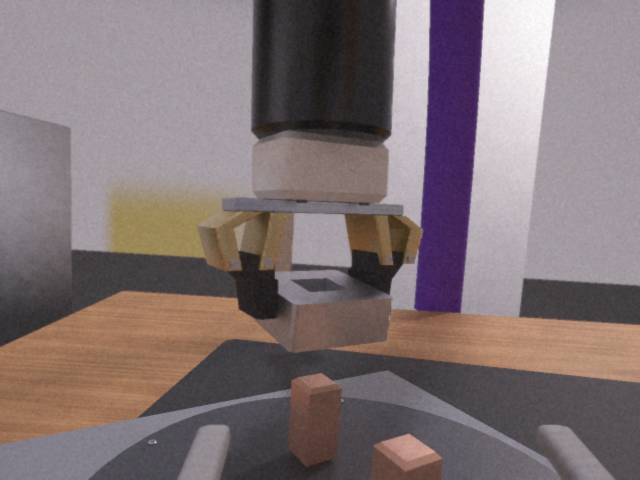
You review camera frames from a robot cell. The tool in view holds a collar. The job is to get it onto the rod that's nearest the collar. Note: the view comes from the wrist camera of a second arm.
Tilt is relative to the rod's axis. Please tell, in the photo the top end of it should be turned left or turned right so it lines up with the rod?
left

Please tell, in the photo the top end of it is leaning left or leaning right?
right

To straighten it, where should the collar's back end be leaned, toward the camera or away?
It should be leaned away from the camera.

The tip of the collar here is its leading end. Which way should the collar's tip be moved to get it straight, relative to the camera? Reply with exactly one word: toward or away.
toward

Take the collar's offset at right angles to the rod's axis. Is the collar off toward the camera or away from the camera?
away from the camera

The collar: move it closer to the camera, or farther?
Closer

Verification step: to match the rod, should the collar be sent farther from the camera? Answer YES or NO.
NO

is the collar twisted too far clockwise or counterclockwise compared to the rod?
clockwise

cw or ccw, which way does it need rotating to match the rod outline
ccw

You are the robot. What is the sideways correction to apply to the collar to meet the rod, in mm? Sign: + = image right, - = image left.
+2.6 mm

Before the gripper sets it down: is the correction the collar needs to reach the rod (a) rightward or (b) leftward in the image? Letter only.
a

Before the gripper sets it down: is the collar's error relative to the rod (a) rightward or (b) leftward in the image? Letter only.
b
